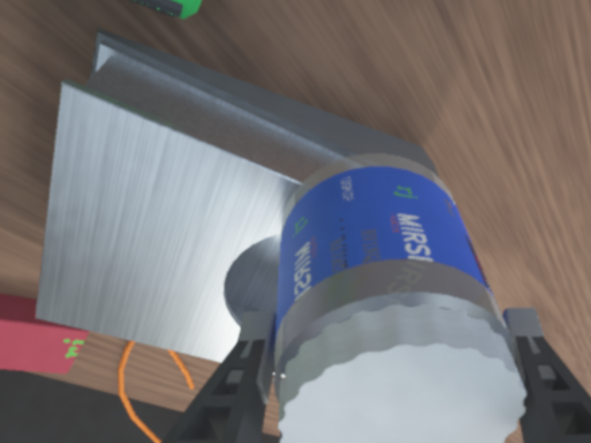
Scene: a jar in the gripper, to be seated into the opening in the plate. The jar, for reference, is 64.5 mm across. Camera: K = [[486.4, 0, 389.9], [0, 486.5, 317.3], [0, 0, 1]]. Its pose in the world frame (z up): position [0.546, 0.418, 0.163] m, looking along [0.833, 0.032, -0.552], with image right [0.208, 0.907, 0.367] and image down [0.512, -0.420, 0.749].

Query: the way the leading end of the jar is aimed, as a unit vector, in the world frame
[0.20, 0.20, -0.96]

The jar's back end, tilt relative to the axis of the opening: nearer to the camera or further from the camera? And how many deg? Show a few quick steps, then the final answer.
Leading end at (370,233)
50 mm back along its center line: (388,331)
If it were straight, that would be at (386,331)
The difference has a component of 0.5 px further from the camera
At about 2.35 px/mm, that's 0.5 / 2.35 = 0.2 mm
Its back end leans asin(0.2 / 50) = 0° that way
So: 0°

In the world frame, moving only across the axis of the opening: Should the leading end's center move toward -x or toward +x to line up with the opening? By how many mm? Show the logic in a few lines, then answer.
Move to the right ≈ -25.9 mm, along [0.25, 0.93, 0.26]
Move further from the camera ≈ 30.2 mm, along [0.94, -0.30, 0.14]
x: -25.9 × 0.25 + 30.2 × 0.94 = 21.9 mm
So: +x, 21.9 mm

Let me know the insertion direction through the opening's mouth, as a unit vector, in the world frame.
[0.21, 0.21, -0.96]

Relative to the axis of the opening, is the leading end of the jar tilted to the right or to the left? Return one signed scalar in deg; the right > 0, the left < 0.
-1

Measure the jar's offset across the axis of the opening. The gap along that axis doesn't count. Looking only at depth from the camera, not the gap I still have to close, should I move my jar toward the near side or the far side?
Toward the far side.

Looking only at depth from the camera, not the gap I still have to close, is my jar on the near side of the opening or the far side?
It's on the near side.

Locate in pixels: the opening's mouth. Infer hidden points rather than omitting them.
(307,298)

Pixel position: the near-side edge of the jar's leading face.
(370,156)

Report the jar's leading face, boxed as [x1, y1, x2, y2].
[287, 156, 451, 295]

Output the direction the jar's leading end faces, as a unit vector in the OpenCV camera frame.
[-0.13, -0.70, 0.70]

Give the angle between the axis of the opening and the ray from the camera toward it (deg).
42°

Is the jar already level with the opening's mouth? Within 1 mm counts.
Yes

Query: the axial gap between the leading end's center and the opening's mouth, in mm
0.5 mm

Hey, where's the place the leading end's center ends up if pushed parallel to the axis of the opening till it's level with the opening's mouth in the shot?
(370,233)

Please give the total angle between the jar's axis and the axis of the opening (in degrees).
1°
